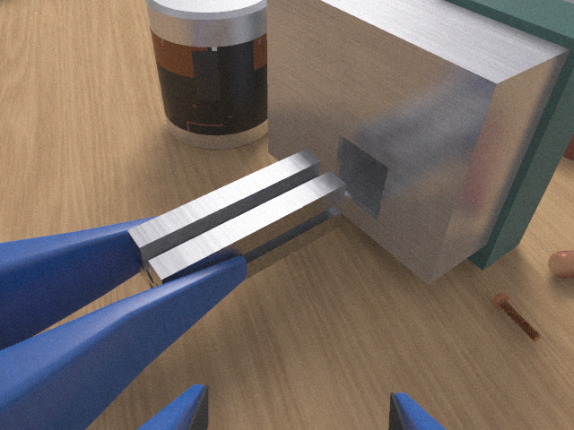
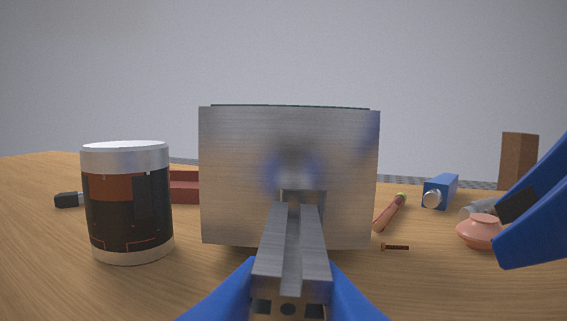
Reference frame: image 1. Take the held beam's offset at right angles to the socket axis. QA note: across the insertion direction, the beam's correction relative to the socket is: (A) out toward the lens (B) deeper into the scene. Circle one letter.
A
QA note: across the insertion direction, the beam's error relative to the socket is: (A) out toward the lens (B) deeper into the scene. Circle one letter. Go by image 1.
B
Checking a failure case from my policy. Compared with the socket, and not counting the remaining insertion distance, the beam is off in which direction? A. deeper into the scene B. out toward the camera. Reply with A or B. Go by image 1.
A
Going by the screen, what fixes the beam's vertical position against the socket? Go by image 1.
Bring it lower
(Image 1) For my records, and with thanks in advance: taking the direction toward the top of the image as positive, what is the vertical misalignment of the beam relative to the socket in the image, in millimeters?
+2 mm
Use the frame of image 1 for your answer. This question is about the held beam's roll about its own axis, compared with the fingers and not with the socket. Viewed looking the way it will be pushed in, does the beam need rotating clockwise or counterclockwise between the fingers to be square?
counterclockwise
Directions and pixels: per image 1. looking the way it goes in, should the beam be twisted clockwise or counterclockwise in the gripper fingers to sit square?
counterclockwise
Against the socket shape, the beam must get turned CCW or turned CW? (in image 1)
CCW
